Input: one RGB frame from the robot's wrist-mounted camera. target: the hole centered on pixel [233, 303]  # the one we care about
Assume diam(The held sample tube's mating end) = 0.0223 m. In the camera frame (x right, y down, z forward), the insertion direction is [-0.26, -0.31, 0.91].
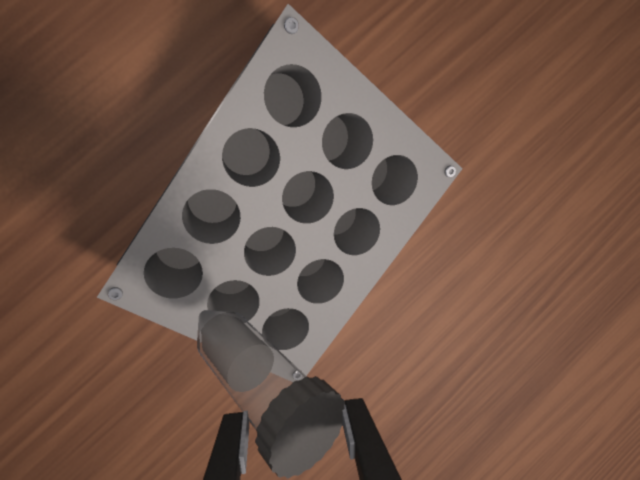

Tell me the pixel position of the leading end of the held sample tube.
(204, 315)
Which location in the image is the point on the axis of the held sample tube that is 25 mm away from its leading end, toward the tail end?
(228, 342)
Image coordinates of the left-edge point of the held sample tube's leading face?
(198, 317)
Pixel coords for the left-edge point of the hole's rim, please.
(207, 305)
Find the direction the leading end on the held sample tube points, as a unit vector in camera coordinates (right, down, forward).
[-0.62, -0.28, 0.73]
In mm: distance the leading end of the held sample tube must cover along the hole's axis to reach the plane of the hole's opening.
9.3 mm
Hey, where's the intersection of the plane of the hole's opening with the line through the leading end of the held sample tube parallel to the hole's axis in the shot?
(205, 305)
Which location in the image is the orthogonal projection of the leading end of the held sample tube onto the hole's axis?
(234, 313)
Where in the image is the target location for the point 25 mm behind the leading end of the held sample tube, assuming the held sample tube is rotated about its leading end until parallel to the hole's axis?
(202, 347)
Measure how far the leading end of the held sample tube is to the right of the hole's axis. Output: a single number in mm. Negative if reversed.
-13.4
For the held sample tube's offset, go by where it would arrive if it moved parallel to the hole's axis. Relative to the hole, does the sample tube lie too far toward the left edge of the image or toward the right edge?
It lies too far toward the left edge.
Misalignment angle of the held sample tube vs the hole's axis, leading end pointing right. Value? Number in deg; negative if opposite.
-23
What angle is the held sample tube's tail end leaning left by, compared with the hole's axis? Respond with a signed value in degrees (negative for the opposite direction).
-23
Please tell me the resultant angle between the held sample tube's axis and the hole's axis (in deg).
23
